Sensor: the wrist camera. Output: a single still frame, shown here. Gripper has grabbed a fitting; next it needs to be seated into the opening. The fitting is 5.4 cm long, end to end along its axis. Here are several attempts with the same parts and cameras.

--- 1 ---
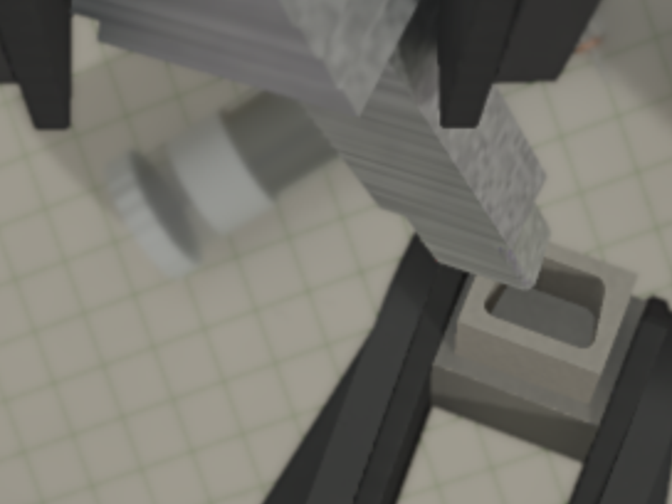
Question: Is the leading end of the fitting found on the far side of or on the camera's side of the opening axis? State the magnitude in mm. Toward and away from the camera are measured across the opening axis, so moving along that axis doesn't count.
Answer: Far side, 1 mm
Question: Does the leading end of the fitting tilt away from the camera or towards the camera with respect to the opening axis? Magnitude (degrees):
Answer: Towards, 4.3°
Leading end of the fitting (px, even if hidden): (497,246)

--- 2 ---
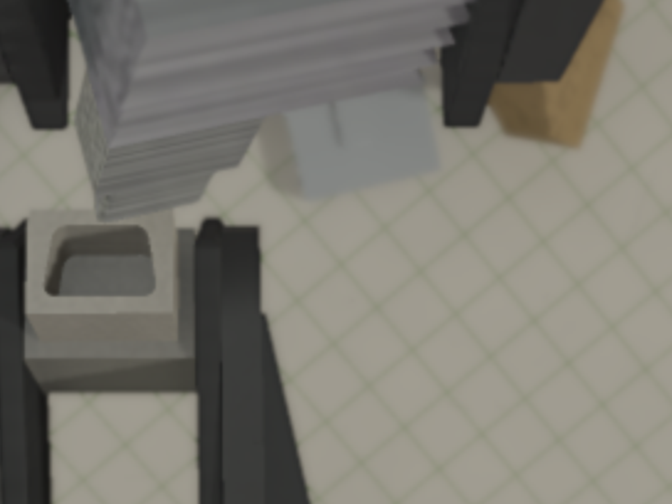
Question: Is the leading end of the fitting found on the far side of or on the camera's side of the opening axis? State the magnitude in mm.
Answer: Far side, 3 mm
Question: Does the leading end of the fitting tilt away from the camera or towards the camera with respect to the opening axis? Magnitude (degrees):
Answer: Away, 3.5°
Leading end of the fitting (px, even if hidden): (142,181)

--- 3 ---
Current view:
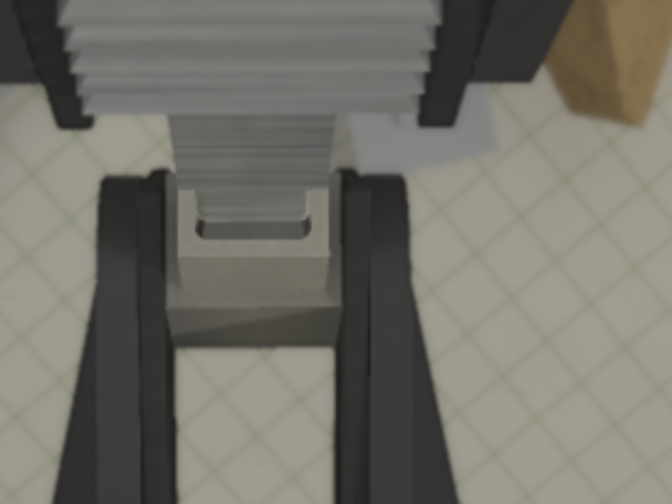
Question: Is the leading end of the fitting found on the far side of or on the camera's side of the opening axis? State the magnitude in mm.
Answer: 0 mm
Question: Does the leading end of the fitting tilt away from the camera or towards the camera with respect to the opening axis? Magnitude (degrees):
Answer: 0.0°
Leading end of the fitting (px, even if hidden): (252,189)

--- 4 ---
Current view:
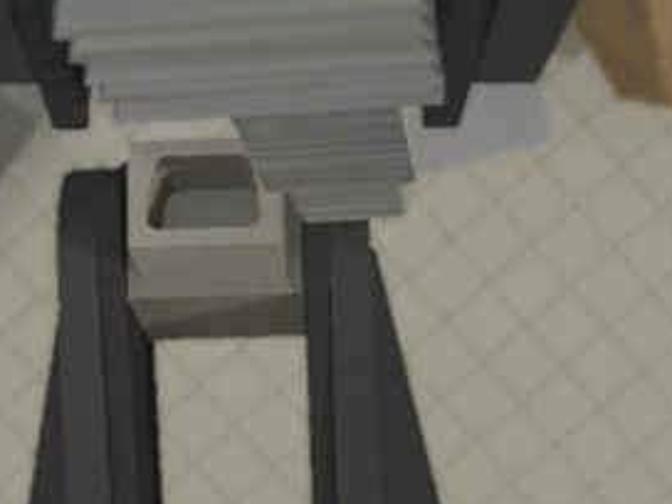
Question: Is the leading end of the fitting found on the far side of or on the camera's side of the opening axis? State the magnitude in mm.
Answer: Camera's side, 3 mm
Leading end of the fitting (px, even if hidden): (354,187)
